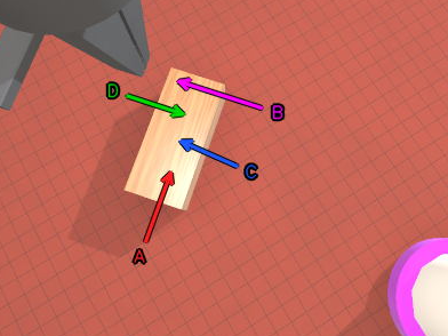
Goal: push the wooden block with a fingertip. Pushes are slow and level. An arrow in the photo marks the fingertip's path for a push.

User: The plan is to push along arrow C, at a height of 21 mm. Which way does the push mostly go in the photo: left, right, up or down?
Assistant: left

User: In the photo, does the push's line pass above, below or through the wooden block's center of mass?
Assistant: Through it

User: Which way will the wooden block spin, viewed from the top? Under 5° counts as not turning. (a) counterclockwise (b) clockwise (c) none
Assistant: c
